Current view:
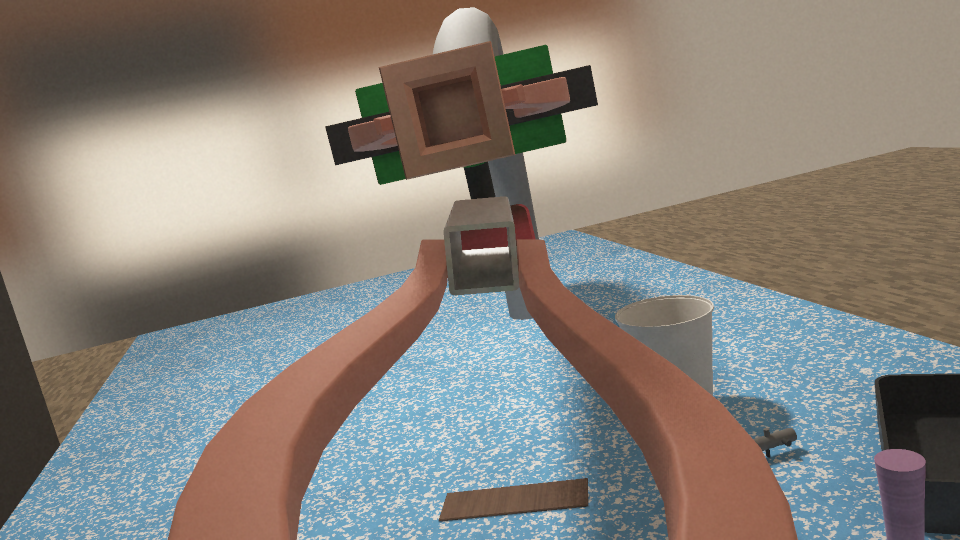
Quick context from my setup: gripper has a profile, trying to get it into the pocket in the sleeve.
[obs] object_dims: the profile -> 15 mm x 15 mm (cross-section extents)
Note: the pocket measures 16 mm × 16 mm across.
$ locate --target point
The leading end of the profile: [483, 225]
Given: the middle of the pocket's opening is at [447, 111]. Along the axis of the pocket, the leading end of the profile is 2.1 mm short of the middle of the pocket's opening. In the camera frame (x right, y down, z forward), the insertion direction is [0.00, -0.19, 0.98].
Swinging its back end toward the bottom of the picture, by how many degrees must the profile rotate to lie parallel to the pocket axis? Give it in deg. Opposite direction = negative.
-1

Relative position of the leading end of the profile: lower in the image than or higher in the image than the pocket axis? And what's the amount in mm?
Lower, 30 mm

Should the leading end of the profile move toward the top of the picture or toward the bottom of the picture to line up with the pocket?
Up

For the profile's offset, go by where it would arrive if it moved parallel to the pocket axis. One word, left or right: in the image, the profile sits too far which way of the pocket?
right

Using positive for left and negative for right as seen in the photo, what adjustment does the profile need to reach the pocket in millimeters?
+10 mm

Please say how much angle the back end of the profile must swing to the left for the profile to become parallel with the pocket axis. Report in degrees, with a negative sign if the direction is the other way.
0

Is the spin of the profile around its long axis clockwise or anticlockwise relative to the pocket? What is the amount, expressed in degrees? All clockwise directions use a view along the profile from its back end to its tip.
Clockwise, 8°

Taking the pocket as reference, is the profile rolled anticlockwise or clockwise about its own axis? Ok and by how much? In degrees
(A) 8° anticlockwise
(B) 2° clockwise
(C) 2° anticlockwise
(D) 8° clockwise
D

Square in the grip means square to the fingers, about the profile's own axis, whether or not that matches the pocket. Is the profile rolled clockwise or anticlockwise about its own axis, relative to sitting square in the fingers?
Anticlockwise
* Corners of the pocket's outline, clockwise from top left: [411, 88], [470, 74], [483, 134], [425, 147]
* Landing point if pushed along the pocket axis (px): [483, 224]
